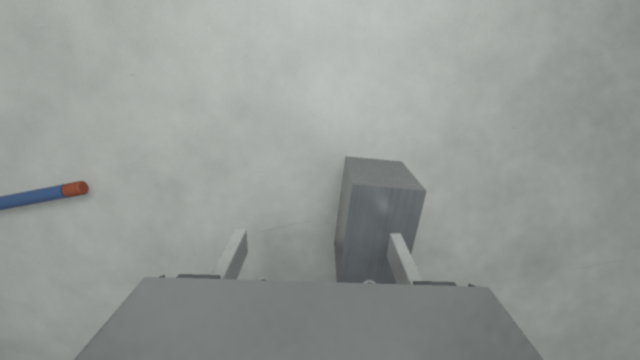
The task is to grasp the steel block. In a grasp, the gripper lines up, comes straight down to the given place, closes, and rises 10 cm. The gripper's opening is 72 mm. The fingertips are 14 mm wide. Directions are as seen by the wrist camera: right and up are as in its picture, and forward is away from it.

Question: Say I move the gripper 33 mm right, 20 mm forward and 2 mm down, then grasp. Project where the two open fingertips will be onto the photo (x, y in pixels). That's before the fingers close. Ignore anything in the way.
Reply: (313, 238) and (437, 241)

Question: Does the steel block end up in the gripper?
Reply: Yes
